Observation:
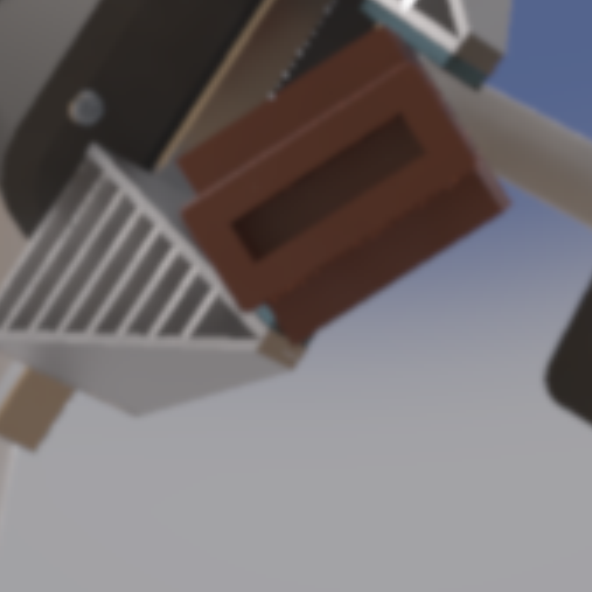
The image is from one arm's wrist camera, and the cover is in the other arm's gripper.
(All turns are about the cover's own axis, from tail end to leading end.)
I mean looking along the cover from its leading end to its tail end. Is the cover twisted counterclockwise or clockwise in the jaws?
Clockwise
